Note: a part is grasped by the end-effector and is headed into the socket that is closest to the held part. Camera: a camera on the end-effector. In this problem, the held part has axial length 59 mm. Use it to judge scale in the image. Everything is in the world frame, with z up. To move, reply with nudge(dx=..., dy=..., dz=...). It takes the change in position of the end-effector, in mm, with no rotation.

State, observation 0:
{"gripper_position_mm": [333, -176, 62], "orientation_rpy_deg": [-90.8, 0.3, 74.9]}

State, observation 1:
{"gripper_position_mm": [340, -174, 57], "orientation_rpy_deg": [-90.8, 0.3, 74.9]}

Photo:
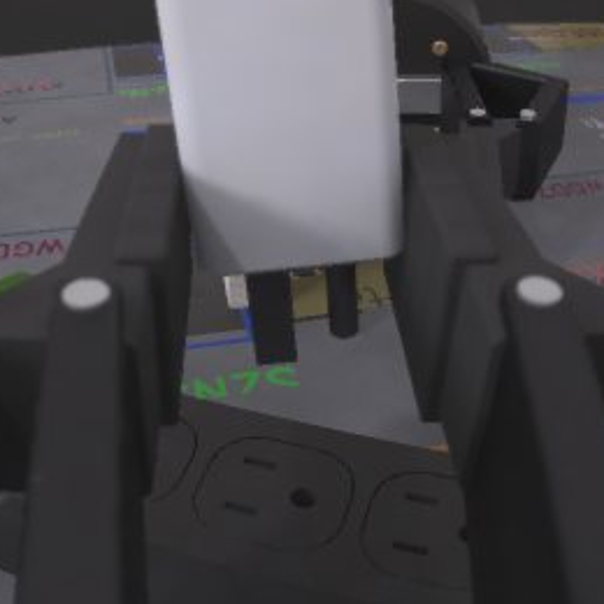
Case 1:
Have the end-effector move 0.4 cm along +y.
nudge(dx=0, dy=4, dz=0)

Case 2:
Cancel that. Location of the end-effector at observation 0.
[333, -176, 62]

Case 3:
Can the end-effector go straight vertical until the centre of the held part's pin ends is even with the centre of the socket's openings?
nudge(dx=0, dy=0, dz=-44)
